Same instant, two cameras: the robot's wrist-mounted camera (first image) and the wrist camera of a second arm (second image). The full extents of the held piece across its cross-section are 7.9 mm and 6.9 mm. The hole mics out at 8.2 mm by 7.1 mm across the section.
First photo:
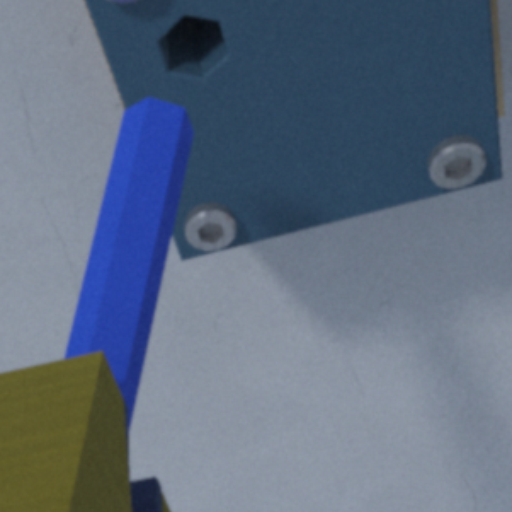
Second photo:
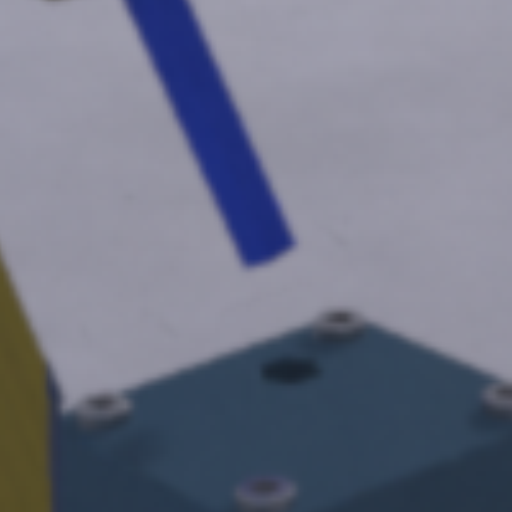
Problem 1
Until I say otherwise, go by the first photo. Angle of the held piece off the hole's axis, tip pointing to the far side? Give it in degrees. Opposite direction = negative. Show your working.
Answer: Tip at (159, 121)
20 mm back along its center line: (122, 283)
If it were straight, that would be at (163, 243)
The difference has a component of 46.4 px to the far side
At about 7.78 px/mm, that's 46.4 / 7.78 = 6.0 mm
Its tail end leans asin(6.0 / 20) = 17° that way, so its tip points to the near side
Final answer: -17
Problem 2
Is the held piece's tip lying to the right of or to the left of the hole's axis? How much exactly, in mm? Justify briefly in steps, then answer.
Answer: Tip at (159, 121), hole at (193, 48)
Gap along the axis ≈ 13.5 mm
Pushed straight in, it lands at (156, 53)
Its miss has a component of 37.2 px left
Scale that way ≈ 8.71 px/mm
Offset = 37.2 / 8.71 = 4.3 mm
Final answer: 4.3 mm left
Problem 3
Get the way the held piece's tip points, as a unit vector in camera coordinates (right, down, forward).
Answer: [0.21, -0.92, 0.32]
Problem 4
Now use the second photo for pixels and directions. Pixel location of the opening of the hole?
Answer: (289, 370)
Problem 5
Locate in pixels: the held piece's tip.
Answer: (269, 253)
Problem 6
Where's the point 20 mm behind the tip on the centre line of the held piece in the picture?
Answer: (201, 101)
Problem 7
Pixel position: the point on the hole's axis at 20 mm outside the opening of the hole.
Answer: (283, 212)
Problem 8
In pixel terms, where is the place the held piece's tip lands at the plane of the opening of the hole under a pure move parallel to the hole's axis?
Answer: (274, 358)
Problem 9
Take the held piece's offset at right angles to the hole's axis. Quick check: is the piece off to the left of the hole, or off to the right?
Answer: It's off to the left.
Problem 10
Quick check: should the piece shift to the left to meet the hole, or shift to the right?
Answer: It should shift to the right.
